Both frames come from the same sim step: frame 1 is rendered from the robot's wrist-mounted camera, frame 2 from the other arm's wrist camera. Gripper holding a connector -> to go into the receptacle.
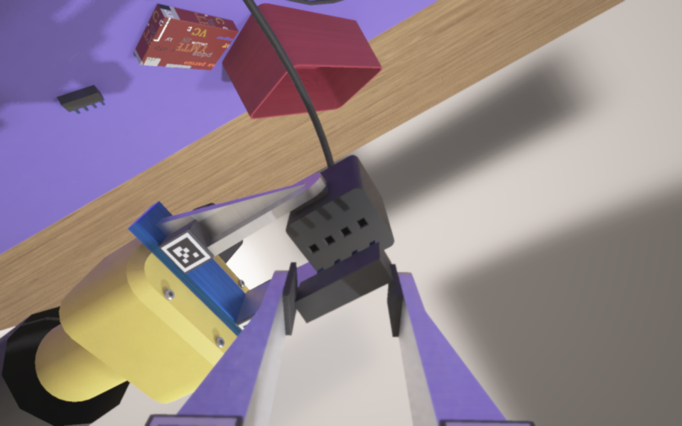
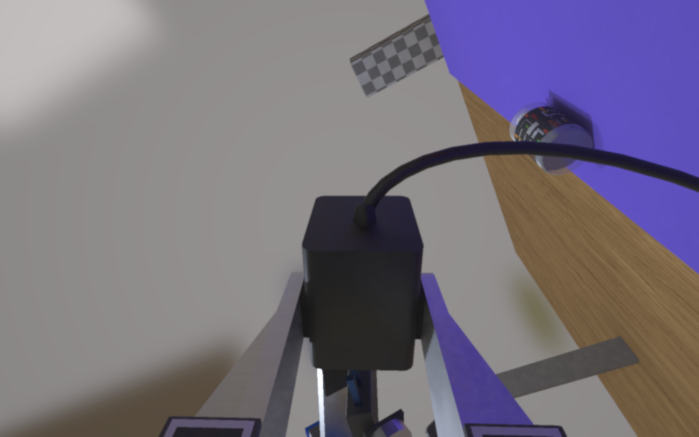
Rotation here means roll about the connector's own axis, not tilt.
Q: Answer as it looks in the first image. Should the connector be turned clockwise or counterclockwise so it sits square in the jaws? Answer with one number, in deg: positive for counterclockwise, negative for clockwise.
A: -31.6
